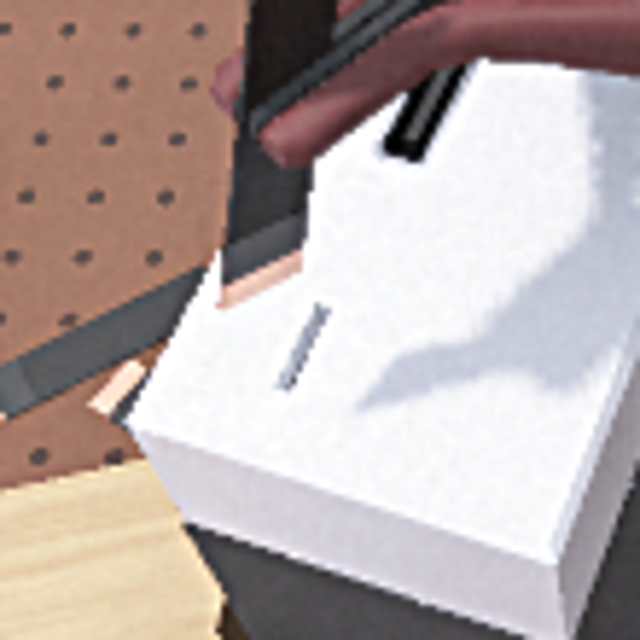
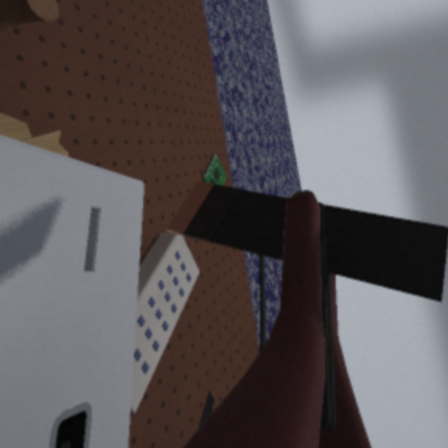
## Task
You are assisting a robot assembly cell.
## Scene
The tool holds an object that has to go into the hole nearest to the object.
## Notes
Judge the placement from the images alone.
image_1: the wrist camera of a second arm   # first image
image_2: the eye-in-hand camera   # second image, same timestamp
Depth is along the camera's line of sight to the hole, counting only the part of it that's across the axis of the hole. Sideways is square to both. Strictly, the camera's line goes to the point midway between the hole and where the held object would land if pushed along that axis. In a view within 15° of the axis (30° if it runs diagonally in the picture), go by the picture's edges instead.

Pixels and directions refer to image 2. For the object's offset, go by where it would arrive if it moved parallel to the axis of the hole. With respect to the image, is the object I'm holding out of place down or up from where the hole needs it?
up
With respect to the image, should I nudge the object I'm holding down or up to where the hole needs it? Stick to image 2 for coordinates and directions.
down
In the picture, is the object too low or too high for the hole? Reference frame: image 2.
It's too high in the picture.
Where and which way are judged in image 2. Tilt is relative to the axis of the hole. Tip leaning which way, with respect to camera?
Away from the camera.
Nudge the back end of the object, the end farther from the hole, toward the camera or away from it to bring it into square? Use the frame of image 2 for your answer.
Away from it
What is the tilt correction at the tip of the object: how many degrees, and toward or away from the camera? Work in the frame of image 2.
12° toward the camera
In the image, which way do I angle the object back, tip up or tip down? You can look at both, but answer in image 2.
Tip down
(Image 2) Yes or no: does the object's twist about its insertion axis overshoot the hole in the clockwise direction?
Yes
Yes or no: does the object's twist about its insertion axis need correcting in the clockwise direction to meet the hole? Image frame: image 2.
No
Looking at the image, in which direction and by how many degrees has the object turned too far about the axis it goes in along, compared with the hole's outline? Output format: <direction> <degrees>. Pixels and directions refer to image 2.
clockwise 25
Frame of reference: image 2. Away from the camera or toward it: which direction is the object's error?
Away from the camera.
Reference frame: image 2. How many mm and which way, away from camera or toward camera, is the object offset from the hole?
0.6 mm away from the camera.
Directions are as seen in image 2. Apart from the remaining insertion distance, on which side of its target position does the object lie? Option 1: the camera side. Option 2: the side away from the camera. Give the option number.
2
